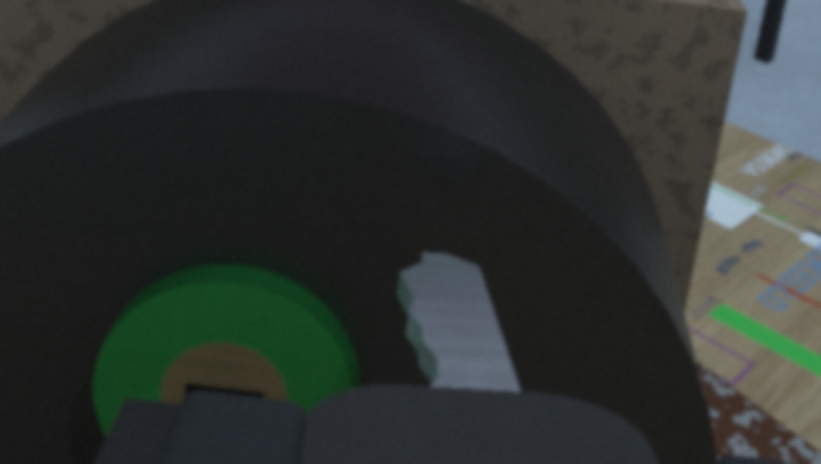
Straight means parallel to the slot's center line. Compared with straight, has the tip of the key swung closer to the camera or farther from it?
farther
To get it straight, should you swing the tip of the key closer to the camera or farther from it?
closer
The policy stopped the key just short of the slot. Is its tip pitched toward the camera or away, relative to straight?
Its tip is pitched away from the camera.
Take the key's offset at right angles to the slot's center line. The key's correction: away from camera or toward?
Away from the camera.
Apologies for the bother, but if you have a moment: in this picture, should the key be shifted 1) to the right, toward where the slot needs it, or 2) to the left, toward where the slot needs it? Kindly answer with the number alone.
2
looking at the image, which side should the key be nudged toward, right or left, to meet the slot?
left
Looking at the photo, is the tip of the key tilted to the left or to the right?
To the left.
